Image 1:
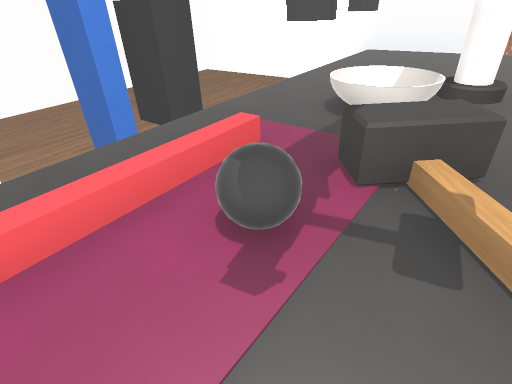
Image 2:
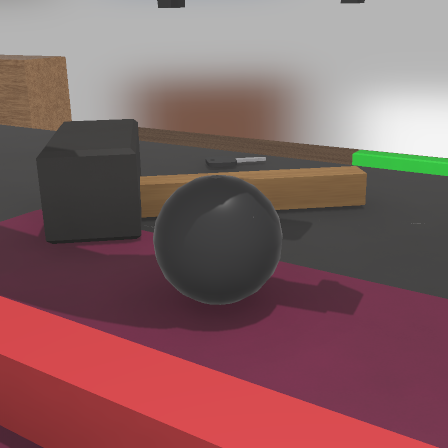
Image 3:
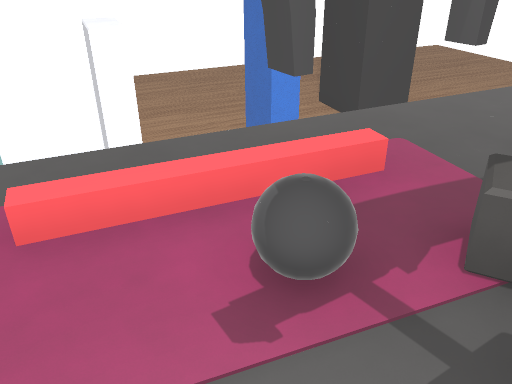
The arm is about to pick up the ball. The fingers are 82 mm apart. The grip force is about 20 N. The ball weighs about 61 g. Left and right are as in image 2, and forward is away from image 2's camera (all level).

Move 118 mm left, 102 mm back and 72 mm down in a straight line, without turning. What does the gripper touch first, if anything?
Nothing
